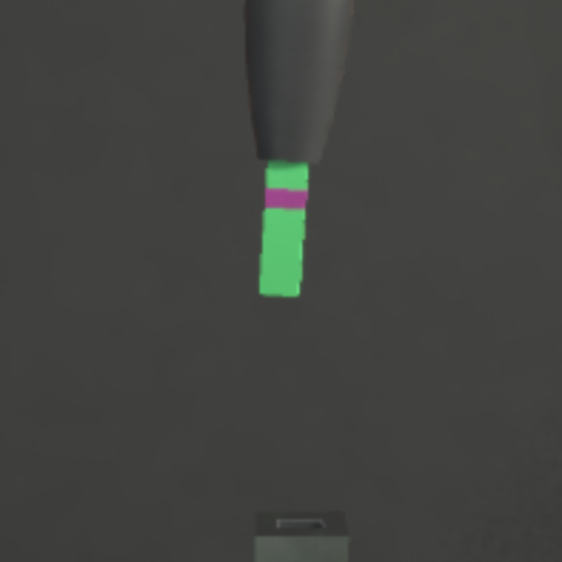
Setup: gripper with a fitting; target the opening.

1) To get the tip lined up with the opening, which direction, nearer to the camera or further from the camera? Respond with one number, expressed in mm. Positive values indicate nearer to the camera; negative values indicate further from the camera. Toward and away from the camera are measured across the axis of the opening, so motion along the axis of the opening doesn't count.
0
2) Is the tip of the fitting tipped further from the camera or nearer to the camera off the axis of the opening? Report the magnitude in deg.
Nearer, 0.2°
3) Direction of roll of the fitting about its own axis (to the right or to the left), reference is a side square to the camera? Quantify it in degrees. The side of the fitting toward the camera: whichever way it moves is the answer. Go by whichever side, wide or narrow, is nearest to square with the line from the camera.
Can't tell exactly from this view: probably between 13.0° left and 22.0° right. I'd look again from closer, or from another side.
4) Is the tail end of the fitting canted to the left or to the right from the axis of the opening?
Right
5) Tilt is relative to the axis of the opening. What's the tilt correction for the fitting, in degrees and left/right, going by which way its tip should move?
3.7° right
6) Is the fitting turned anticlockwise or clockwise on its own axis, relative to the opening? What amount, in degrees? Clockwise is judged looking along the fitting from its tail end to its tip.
Hard to tell from this view: probably between 34.0° clockwise and 1.0° anticlockwise. A closer look or another angle would help.
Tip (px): [279, 294]
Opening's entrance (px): [300, 523]
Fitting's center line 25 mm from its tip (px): [297, 25]
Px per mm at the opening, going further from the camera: 3.3
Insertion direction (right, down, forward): [0.00, 0.98, 0.22]
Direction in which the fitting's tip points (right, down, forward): [-0.07, 0.97, 0.21]
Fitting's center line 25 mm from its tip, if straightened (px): [279, 25]
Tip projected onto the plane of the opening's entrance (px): [278, 523]
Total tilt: 3.8°
